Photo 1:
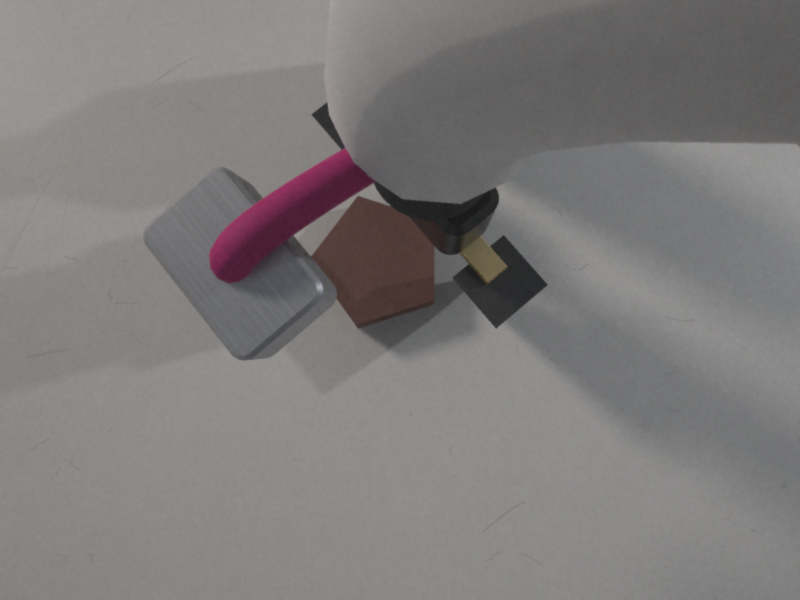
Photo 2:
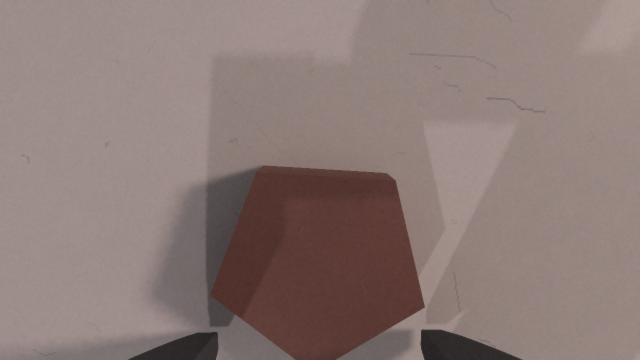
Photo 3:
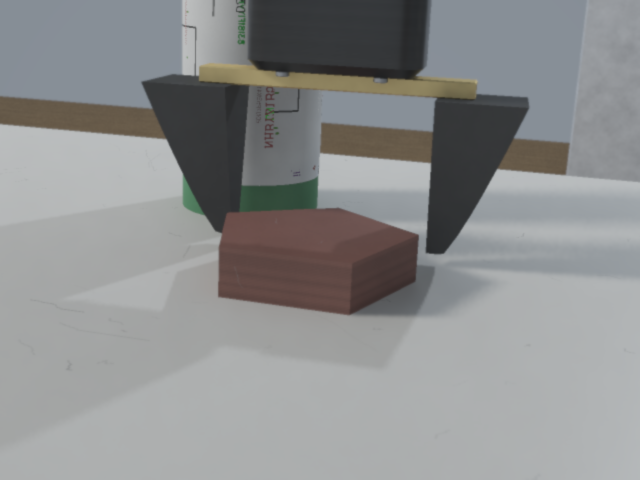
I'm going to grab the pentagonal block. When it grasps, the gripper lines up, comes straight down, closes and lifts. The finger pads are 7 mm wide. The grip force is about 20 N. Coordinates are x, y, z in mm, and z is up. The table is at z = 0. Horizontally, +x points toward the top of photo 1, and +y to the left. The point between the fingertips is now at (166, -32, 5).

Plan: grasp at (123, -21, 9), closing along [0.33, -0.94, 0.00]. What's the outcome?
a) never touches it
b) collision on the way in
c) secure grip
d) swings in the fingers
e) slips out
c
